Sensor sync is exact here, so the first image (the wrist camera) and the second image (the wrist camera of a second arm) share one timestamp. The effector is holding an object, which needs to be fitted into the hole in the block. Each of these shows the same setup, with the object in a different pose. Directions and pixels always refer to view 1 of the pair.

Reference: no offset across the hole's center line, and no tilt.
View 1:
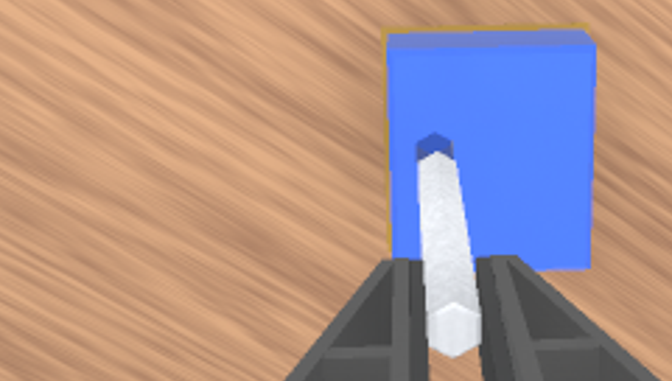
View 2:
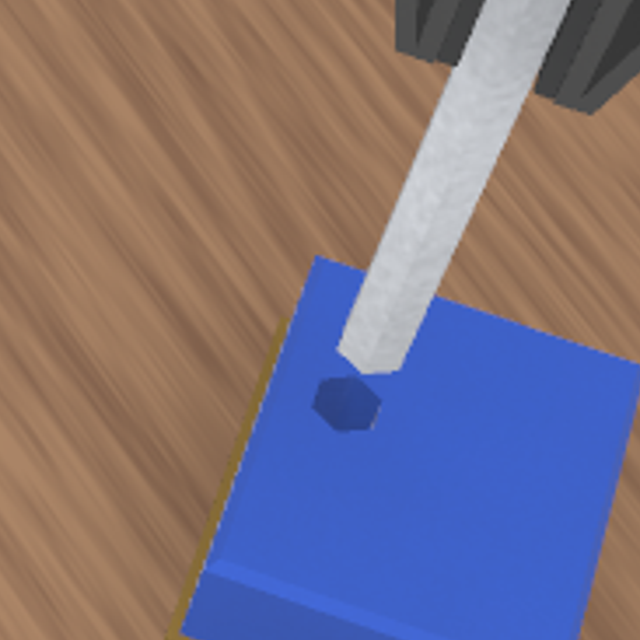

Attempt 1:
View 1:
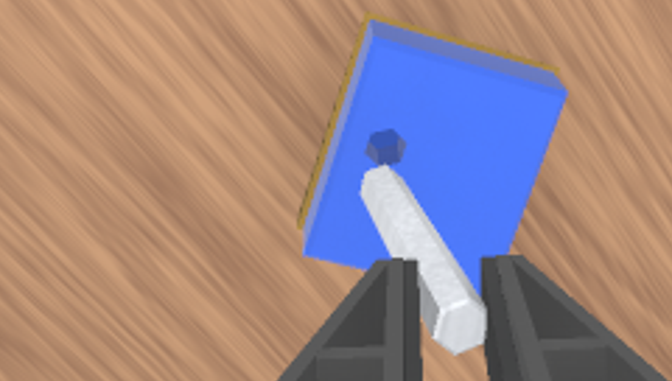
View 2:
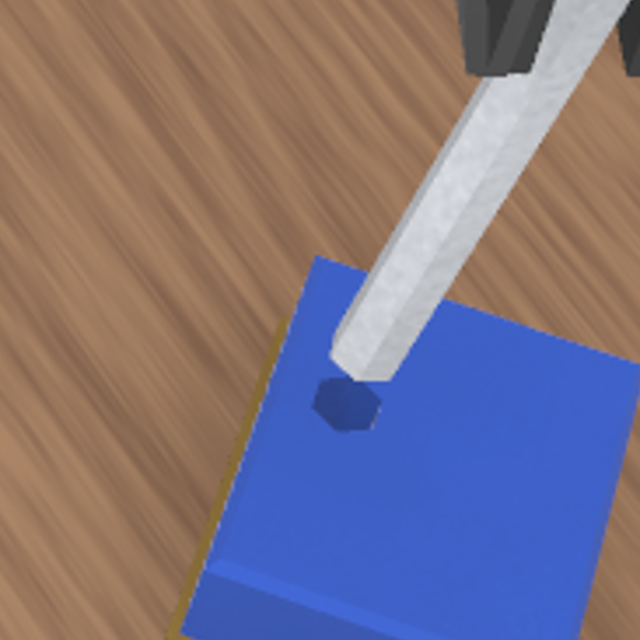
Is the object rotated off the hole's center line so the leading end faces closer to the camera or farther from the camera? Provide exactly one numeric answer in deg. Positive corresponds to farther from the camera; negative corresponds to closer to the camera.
3

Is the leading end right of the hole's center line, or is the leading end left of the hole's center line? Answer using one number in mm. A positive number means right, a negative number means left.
-2

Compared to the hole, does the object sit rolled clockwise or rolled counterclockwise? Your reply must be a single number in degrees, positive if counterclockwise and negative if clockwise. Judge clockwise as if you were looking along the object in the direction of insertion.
4

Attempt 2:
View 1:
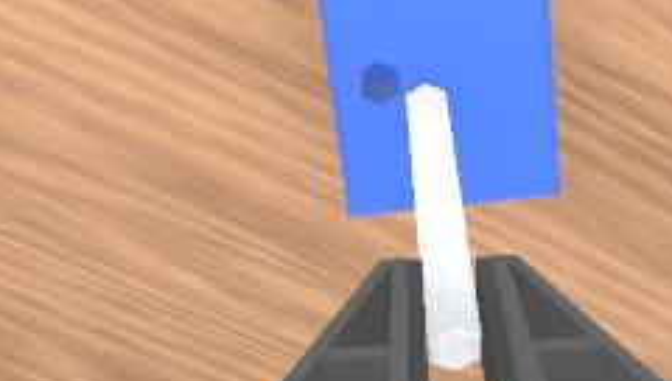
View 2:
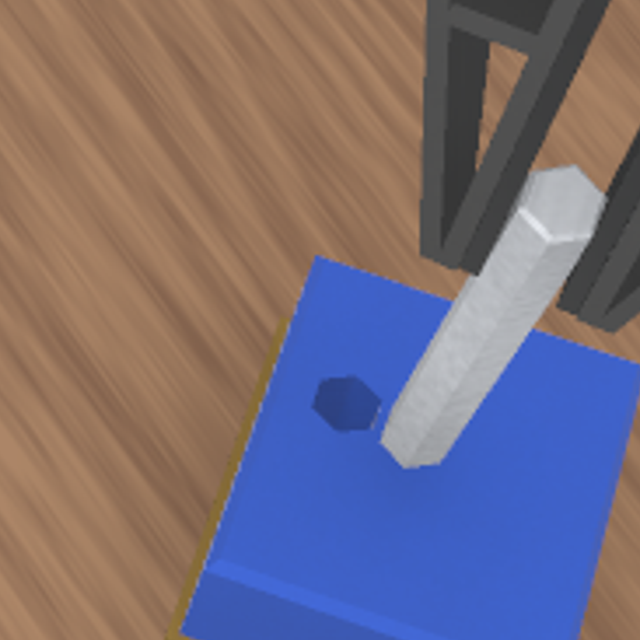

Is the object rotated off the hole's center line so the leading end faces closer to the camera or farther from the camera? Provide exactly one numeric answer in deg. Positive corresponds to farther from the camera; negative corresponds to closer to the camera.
-15

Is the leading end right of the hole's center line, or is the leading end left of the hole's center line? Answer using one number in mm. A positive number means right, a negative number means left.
8

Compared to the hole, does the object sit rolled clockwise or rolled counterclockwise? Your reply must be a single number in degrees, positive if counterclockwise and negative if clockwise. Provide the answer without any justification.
0

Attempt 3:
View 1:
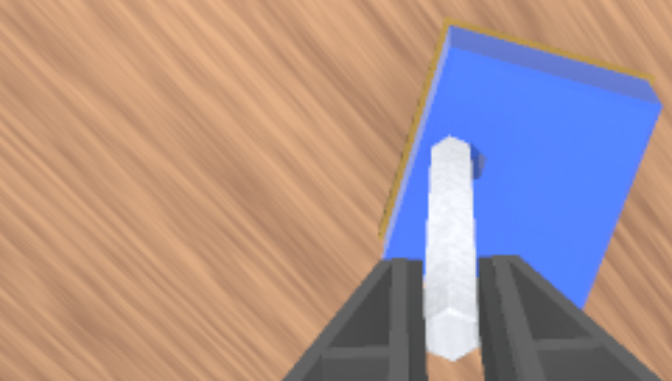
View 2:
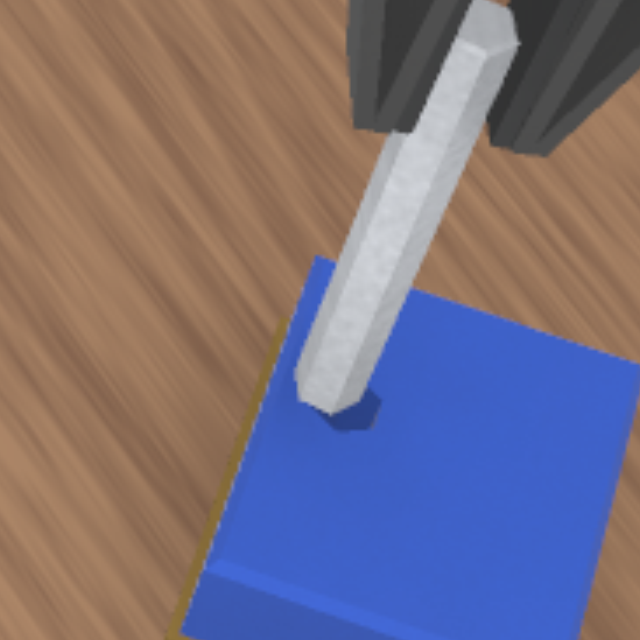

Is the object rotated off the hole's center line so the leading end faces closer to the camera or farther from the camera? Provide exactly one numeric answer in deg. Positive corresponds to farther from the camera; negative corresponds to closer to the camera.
0

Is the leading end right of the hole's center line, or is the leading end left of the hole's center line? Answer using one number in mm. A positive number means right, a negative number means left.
-2

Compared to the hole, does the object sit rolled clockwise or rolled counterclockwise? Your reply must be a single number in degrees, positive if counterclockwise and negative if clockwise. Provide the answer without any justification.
22

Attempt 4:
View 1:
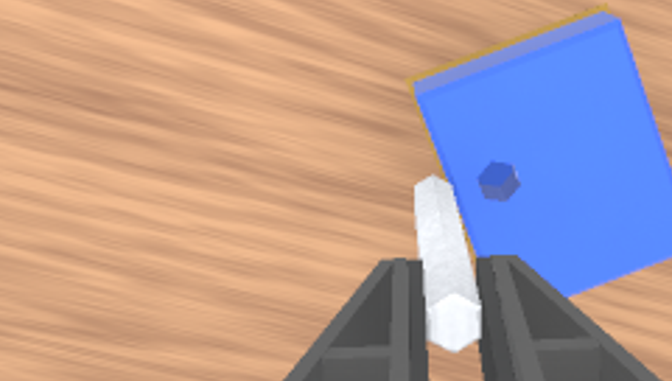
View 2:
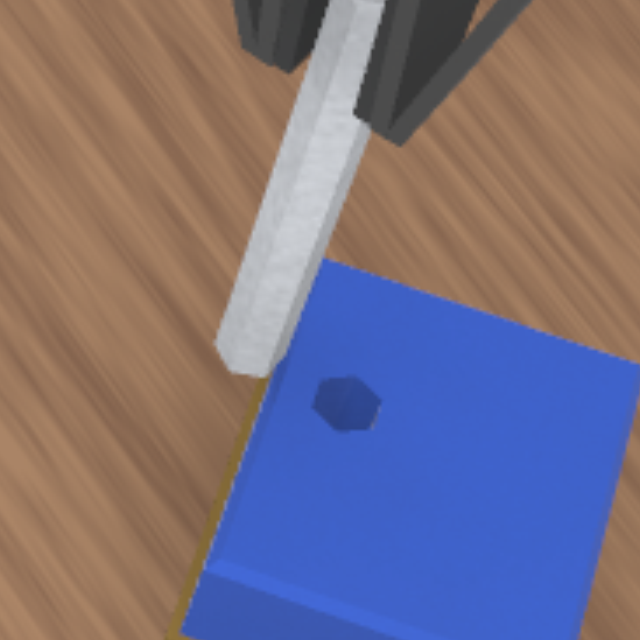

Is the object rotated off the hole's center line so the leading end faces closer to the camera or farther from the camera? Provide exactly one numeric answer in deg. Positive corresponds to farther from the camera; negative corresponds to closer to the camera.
0

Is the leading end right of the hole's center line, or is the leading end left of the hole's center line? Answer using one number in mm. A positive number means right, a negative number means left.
-12

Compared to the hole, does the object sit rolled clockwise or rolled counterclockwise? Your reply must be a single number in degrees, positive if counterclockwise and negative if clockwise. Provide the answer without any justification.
-19

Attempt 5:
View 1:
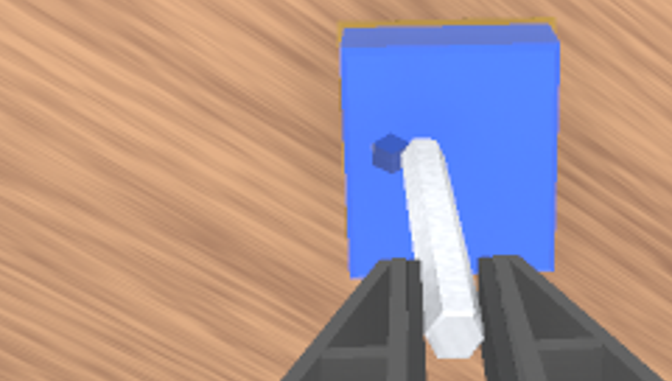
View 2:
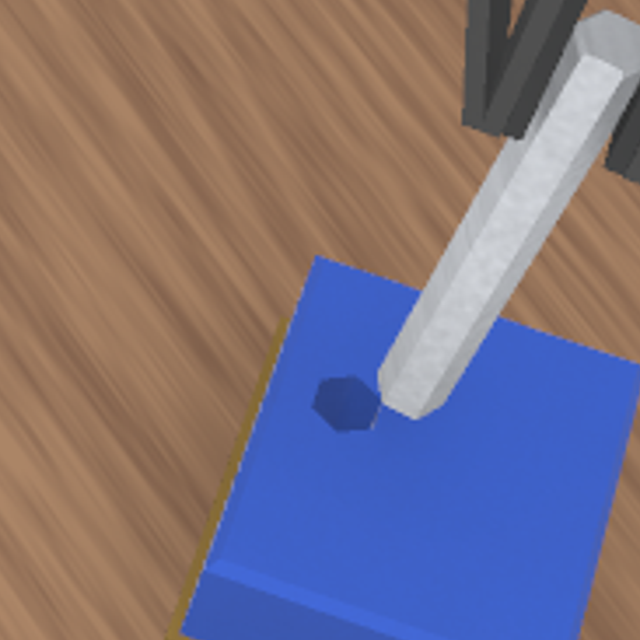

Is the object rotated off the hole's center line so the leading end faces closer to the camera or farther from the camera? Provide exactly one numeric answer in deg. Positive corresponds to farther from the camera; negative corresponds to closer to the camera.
-1

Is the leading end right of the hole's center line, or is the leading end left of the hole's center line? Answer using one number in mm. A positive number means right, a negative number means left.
6

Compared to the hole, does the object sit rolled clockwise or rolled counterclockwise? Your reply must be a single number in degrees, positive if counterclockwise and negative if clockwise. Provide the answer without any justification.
24
